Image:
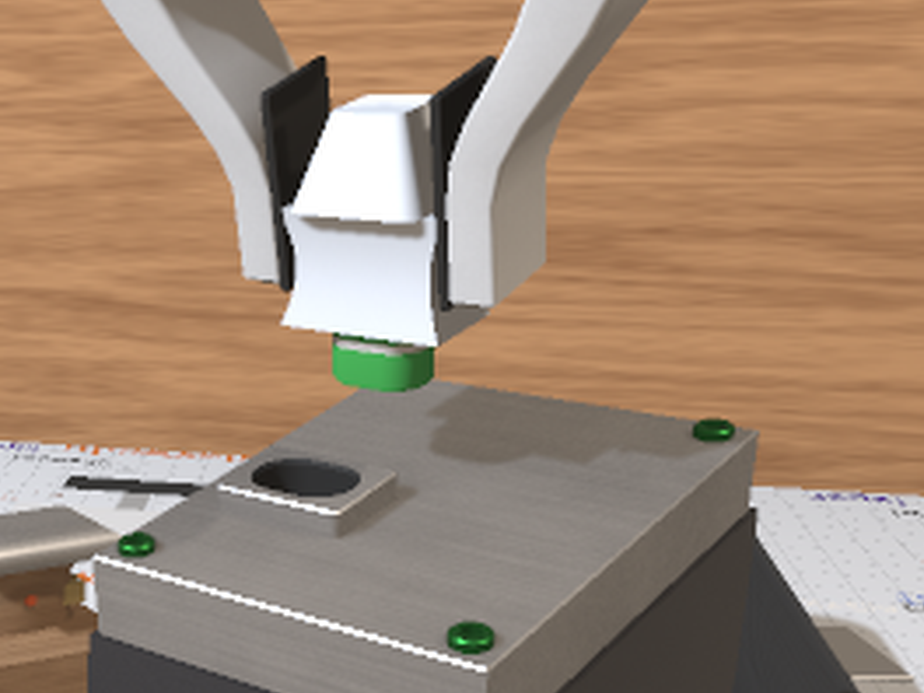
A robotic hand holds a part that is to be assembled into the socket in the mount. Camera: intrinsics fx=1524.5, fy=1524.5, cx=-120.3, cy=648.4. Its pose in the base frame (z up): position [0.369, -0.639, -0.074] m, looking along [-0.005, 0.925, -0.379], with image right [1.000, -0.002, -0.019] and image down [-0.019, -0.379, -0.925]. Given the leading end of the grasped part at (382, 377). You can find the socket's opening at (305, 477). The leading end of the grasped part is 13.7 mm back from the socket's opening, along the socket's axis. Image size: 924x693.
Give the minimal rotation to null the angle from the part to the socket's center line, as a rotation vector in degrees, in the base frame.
[0, 0, 0]

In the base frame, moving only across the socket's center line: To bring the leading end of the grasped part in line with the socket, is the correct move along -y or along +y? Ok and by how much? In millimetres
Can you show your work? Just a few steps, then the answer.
Move right ≈ -13.0 mm, along [0.96, -0.27, 0.10]
Move to the far side ≈ -10.2 mm, along [0.25, 0.95, 0.15]
y: -13.0 × -0.27 + -10.2 × 0.95 = -6.2 mm
Final answer: 6.2 mm -y

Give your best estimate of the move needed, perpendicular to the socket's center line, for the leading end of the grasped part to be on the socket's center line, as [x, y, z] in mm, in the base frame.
[-15.0, -6.3, -2.8]

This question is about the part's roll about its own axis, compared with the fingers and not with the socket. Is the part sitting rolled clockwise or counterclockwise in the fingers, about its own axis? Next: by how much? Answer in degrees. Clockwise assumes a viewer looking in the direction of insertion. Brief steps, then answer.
Across its leading end, its midline runs from (341, 370) to (426, 384)
Square in the fingers, that would run from (341, 370) to (426, 384)
So it's rolled about 0°
Final answer: 0°

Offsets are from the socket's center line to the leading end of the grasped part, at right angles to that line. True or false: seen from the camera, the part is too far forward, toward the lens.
False

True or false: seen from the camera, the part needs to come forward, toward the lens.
True

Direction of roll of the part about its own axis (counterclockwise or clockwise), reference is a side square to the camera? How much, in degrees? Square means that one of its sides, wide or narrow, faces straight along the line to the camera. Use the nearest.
31° clockwise

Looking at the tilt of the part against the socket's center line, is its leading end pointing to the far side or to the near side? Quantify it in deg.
0°

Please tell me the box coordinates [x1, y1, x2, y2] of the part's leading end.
[335, 363, 431, 391]

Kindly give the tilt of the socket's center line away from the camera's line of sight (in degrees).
66

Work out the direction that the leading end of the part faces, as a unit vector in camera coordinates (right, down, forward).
[0.15, 0.86, 0.49]

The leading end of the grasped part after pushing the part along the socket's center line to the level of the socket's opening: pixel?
(382, 450)

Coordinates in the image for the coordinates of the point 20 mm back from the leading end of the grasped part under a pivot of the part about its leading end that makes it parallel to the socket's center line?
(383, 263)

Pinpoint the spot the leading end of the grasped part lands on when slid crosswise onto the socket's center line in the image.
(303, 403)
